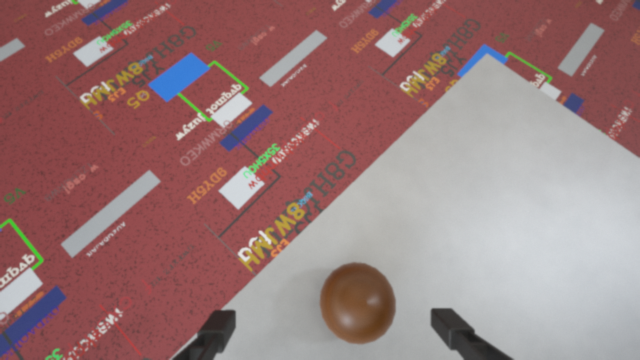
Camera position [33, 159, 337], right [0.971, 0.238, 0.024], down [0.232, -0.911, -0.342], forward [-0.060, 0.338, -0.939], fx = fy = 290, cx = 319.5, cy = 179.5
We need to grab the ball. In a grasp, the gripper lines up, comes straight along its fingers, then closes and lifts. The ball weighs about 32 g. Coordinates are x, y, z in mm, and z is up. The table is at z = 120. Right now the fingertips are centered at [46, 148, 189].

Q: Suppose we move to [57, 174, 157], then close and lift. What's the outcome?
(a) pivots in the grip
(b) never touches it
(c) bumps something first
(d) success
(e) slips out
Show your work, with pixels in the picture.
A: Open fingertips: [283, 269] and [433, 268]
Their height above the table: 37 mm
Way in: clear.
The fingers overlap it by 6 mm from their tips.
They meet a corner or a slope.
That's too steep for friction to hold.
Answer: e

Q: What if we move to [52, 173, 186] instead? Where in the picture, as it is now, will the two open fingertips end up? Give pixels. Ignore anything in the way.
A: [266, 265] and [445, 265]
